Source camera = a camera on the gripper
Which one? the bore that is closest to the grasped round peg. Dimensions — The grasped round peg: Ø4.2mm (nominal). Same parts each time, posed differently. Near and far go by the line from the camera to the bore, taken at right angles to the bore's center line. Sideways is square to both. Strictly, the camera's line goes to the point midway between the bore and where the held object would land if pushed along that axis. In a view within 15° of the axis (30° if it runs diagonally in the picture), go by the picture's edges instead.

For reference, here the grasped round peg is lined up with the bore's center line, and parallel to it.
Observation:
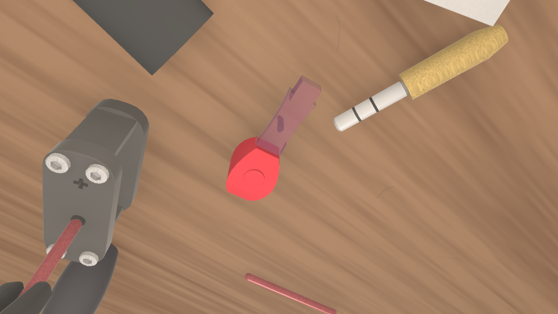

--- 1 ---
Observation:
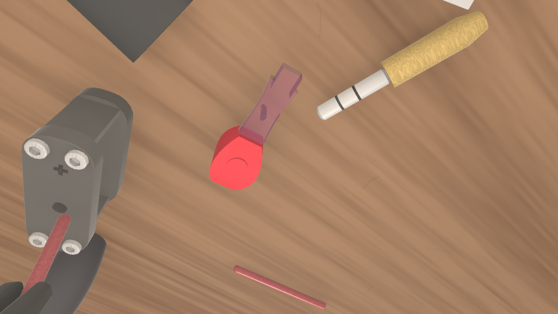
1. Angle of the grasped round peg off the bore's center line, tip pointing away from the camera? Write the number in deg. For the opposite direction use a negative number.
0
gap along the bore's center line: 3 mm

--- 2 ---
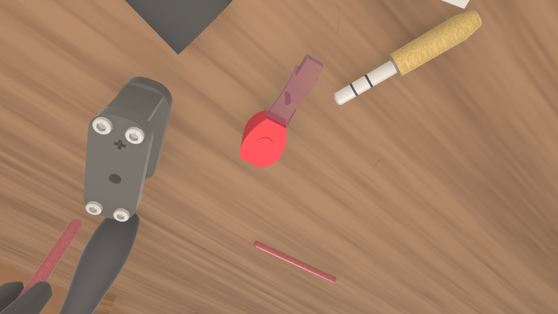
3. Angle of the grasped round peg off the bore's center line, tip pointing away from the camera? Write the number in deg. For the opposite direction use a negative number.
0
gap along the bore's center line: 25 mm

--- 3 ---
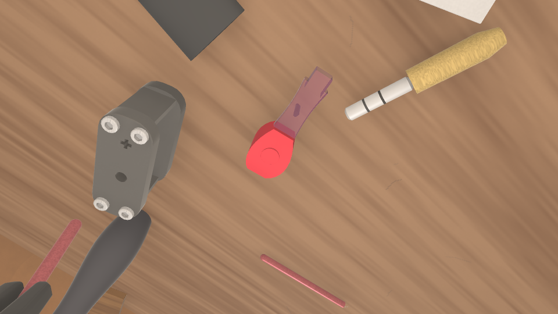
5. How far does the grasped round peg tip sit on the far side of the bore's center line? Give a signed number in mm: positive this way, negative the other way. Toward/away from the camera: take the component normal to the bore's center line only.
-1
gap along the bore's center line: 30 mm

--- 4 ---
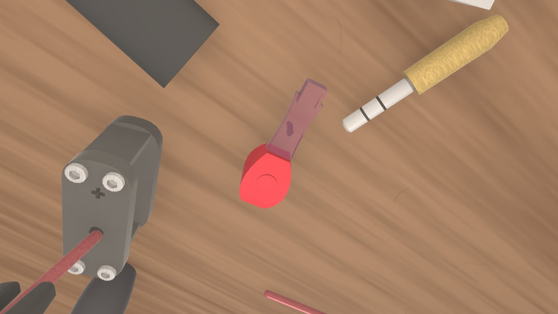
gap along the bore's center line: 0 mm

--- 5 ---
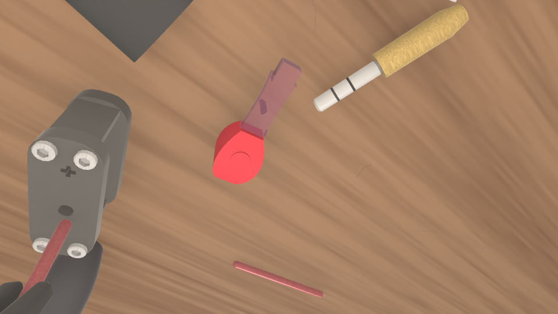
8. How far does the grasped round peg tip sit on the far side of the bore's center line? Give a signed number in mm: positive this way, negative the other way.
+3
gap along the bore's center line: 2 mm

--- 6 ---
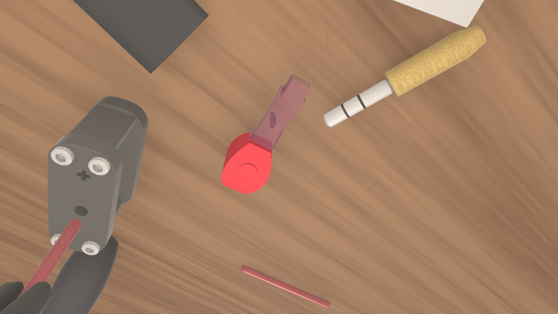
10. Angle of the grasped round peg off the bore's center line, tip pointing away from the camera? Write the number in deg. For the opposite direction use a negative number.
0
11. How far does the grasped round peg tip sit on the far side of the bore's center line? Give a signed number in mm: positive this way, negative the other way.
-4
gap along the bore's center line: 7 mm

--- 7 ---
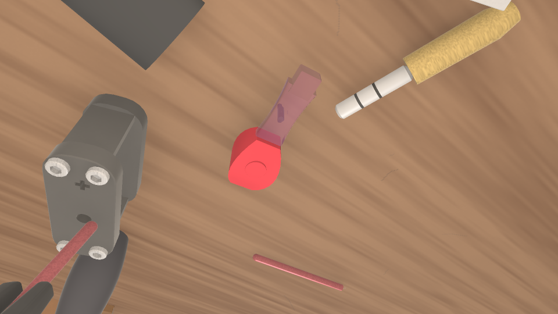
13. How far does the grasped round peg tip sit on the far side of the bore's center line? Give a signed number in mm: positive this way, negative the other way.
-3
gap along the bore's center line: 2 mm
